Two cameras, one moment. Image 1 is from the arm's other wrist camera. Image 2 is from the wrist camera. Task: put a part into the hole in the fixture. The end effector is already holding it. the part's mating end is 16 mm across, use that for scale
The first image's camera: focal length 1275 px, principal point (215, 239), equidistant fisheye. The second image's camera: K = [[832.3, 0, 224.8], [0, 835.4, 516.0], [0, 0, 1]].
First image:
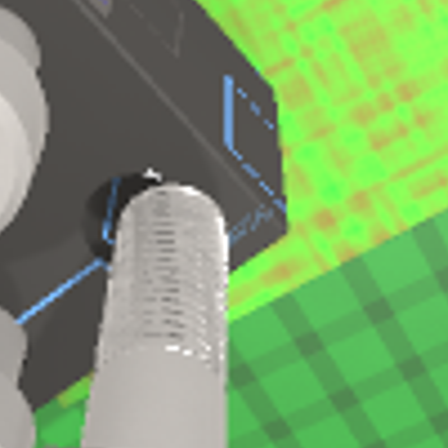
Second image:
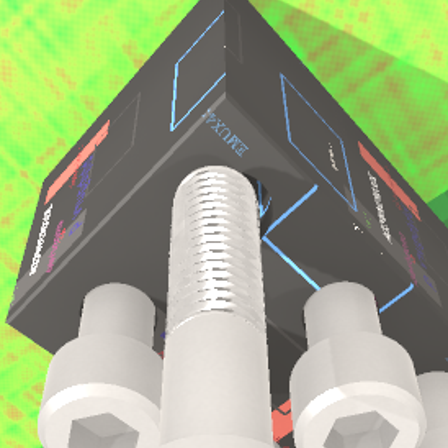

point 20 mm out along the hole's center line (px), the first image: (128, 289)
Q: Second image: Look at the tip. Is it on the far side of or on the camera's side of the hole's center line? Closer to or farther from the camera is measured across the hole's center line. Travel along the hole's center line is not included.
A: camera's side
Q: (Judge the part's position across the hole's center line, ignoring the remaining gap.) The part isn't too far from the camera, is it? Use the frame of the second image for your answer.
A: No, it isn't.
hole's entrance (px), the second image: (230, 212)
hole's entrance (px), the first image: (137, 225)
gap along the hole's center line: 6.6 mm
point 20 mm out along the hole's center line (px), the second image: (231, 271)
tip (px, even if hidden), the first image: (173, 231)
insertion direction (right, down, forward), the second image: [-0.01, -0.76, 0.65]
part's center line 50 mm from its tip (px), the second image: (215, 381)
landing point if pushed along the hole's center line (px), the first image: (175, 212)
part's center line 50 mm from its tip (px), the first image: (154, 433)
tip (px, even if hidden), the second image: (215, 204)
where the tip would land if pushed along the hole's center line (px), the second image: (215, 186)
